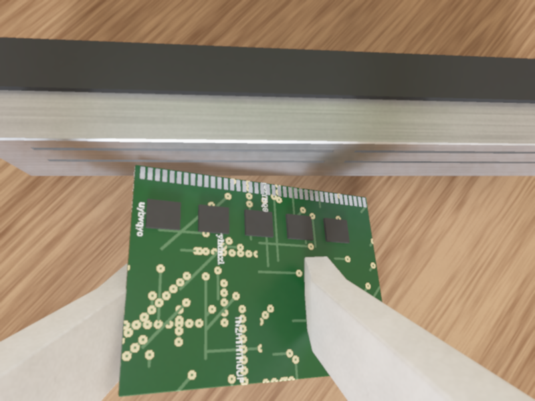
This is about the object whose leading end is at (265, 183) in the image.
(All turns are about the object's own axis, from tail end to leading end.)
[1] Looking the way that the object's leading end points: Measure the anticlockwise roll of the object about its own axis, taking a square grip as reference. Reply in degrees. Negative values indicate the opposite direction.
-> -25

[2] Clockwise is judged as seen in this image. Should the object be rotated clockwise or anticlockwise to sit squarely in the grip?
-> Anticlockwise
